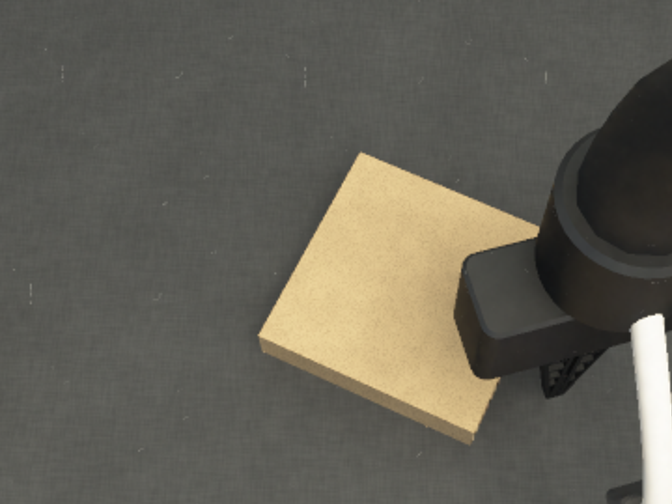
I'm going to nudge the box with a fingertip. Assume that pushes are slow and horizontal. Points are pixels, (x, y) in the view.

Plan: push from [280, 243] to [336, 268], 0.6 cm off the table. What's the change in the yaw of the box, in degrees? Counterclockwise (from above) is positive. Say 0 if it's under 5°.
0
